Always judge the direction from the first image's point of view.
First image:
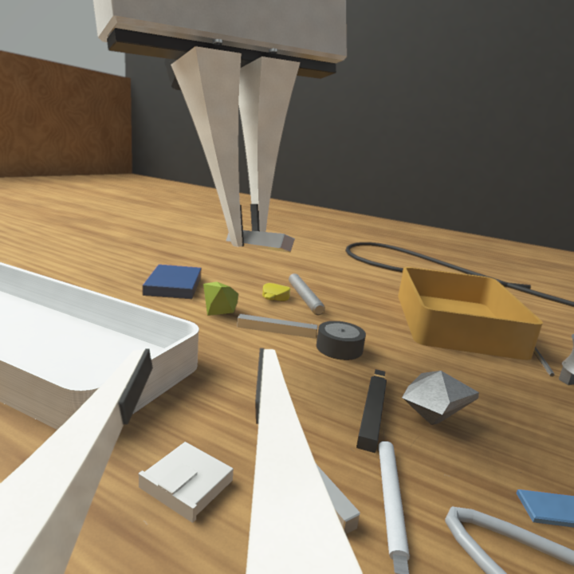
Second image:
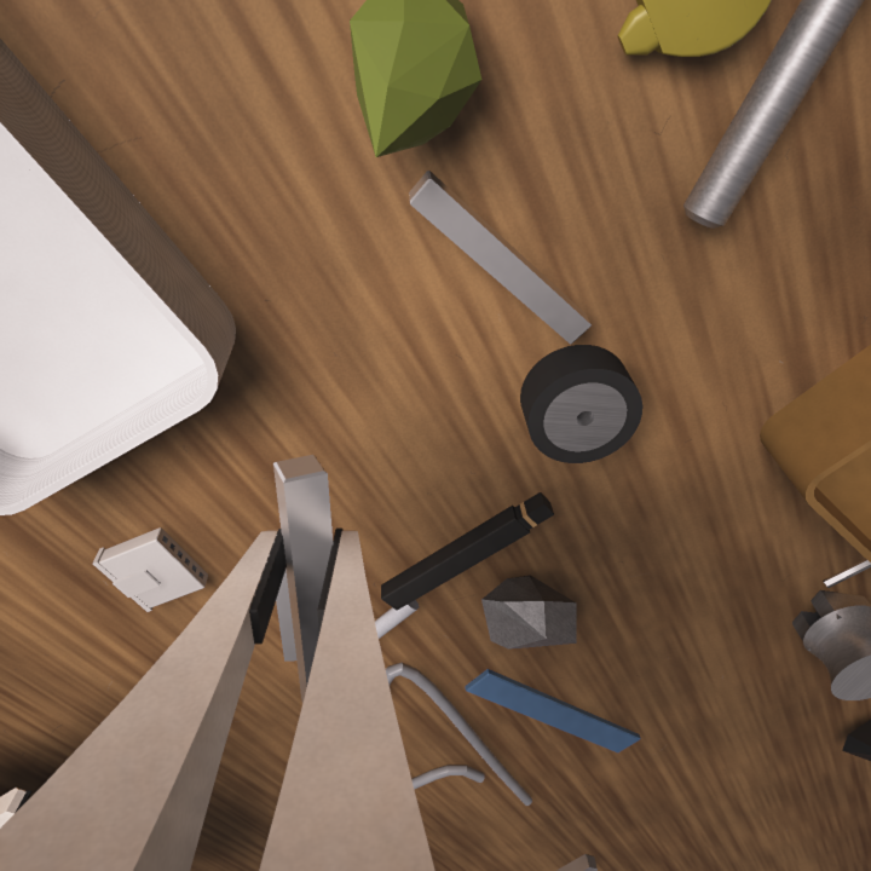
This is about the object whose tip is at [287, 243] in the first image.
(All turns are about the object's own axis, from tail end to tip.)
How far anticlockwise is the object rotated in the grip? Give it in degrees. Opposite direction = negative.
-25
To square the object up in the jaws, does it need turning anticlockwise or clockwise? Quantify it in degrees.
25 degrees anticlockwise
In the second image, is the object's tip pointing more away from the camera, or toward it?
Away
